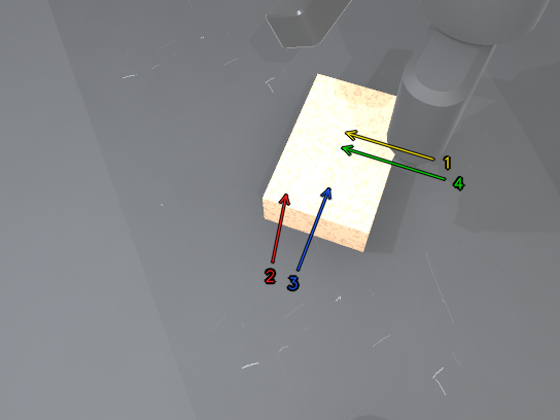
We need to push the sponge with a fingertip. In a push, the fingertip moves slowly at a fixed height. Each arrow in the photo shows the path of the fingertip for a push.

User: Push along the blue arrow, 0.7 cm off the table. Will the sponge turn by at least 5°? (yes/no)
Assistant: no
